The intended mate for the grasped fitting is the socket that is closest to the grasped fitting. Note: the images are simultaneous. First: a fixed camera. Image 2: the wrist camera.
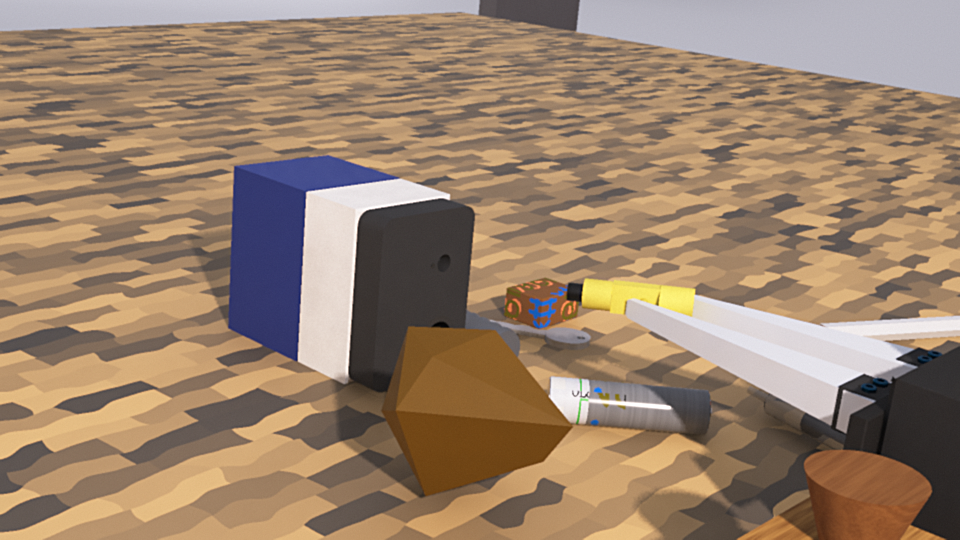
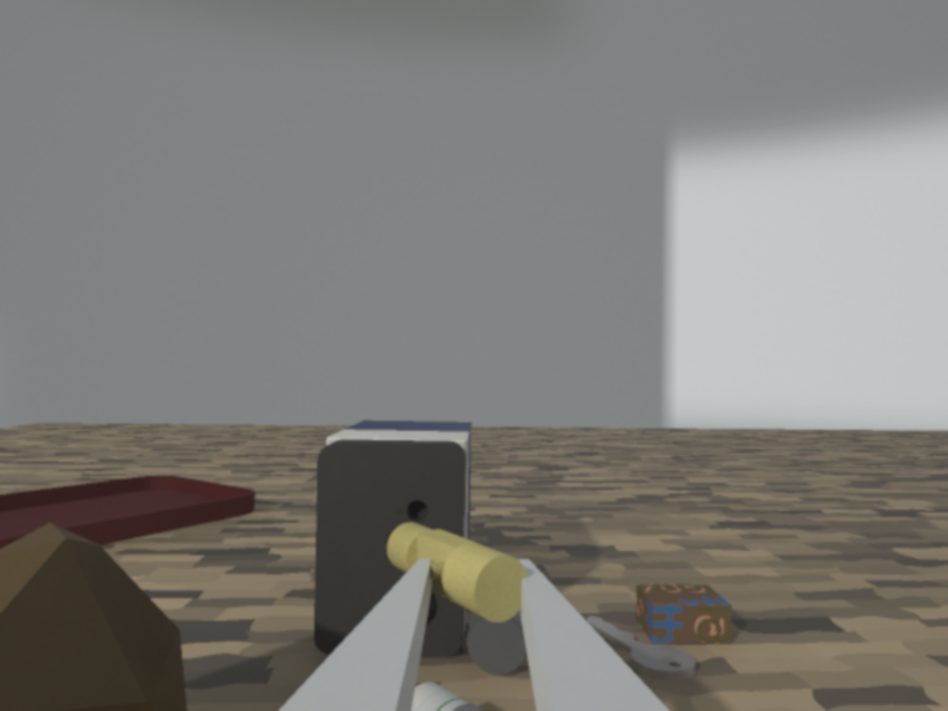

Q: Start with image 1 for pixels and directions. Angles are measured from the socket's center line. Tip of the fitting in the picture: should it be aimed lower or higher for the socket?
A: higher
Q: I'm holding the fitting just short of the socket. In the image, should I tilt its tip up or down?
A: Up
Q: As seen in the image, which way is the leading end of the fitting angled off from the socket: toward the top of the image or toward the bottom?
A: bottom
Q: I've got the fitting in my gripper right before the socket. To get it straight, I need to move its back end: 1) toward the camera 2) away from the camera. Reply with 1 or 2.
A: 1
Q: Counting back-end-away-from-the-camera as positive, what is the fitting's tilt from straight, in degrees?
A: 29.7 degrees
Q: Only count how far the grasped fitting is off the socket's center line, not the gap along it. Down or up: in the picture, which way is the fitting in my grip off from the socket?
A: up
